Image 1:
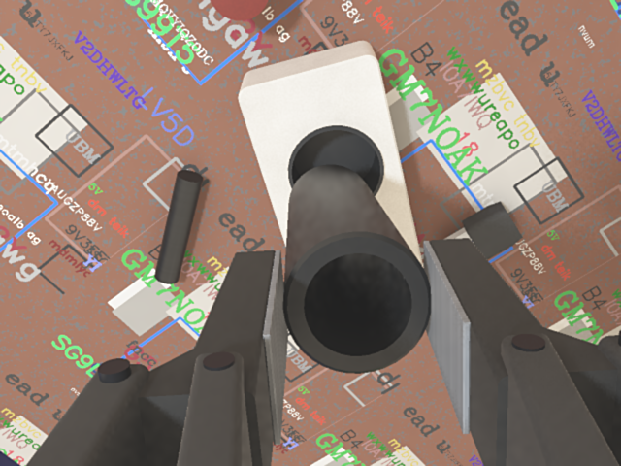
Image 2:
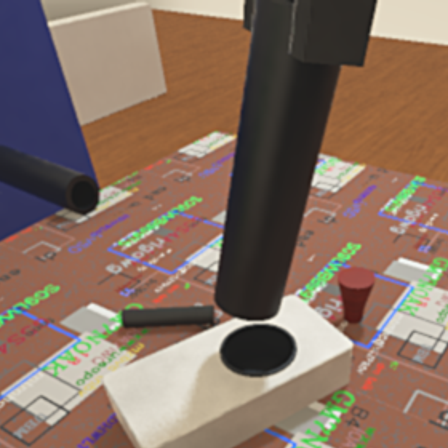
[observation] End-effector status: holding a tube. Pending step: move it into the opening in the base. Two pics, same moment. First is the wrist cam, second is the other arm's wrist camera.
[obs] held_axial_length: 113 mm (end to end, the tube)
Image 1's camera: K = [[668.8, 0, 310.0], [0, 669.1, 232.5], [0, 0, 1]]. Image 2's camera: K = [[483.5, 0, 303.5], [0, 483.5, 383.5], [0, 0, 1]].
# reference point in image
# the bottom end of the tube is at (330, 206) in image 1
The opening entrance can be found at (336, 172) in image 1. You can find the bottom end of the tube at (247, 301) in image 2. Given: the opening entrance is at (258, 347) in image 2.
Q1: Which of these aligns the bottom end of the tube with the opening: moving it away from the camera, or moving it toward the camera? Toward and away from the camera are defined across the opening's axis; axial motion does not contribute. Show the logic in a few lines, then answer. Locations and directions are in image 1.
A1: Image 1: tip at (330, 206), opening at (336, 172)
Image 2: tip at (247, 301), opening at (258, 347)
Let g be the gap along the axis, d the offset away from image 1's camera, and s the offset to the right in image 1
s ≈ -3.6 mm
In image 1 it looks 12.2 mm out along the axis: 0.39 g + 0.92 d + 0.02 s = 12.2
In image 2 it looks 21.9 mm out along the axis: 0.74 g - 0.22 d - 0.63 s = 21.9
Solving: g = 27.1 mm, d = 1.9 mm
Answer: Toward
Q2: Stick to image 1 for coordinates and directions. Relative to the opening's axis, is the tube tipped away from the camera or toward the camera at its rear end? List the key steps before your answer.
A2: If it were straight, the tube would be seen about 26° from end-on
It's seen about 11° from end-on
Its rear end leans 26 - 11 = 15° toward the camera, so its tip points away from the camera
Answer: Toward
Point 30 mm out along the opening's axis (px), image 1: (339, 204)
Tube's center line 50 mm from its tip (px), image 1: (338, 236)
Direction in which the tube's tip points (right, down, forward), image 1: [-0.02, -0.22, 0.97]
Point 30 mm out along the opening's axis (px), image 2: (253, 299)
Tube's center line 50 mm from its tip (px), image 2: (268, 198)
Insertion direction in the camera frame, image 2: [0.00, 0.69, 0.72]
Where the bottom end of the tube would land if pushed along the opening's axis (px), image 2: (252, 344)
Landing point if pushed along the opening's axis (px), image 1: (327, 177)
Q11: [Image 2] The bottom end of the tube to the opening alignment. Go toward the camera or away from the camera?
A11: Toward
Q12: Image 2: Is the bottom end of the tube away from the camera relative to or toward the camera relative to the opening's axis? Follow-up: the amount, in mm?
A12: Away, 2.7 mm
